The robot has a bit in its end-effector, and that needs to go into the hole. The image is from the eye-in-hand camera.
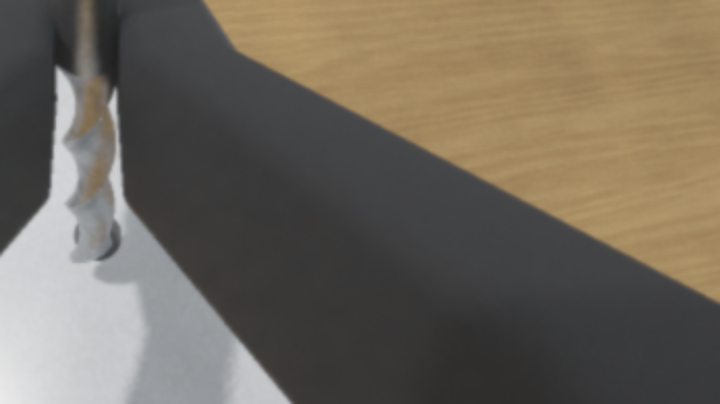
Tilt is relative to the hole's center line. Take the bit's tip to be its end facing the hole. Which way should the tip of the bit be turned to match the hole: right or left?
Right
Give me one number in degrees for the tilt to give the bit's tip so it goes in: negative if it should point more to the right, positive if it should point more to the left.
-5°
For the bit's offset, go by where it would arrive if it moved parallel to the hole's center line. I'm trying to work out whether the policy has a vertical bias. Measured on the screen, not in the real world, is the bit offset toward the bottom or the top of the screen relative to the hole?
Bottom
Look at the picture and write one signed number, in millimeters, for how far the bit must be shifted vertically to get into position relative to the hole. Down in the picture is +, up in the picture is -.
-3.8 mm
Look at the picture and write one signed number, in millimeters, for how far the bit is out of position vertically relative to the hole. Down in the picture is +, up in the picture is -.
+3.8 mm
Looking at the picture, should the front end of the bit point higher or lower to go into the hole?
higher
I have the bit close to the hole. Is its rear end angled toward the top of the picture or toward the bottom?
Top
